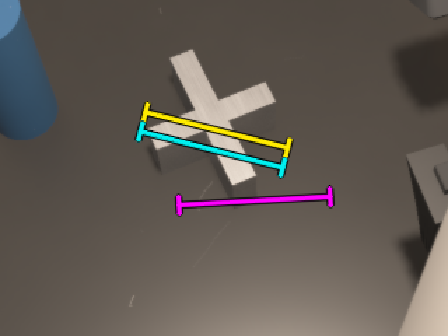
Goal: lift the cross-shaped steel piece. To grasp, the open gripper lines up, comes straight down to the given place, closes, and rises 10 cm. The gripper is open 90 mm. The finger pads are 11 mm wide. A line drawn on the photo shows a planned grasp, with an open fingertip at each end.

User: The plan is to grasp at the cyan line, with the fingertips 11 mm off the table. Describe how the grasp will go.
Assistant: It's held firmly, and lifts cleanly.
